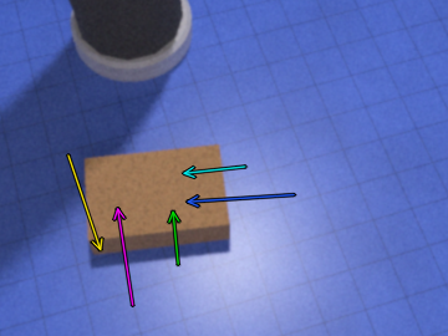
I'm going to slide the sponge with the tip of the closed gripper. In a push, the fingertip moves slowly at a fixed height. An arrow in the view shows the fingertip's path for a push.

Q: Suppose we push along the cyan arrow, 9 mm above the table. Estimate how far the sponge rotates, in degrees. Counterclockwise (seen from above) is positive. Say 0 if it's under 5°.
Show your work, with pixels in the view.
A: The push goes from [245, 166] to [184, 173].
In the view, it goes mostly left.
The center of mass is at [157, 198].
The push's line passes above the center of mass.
Pushing left, above the center of mass, turns it counterclockwise.
Answer: 15
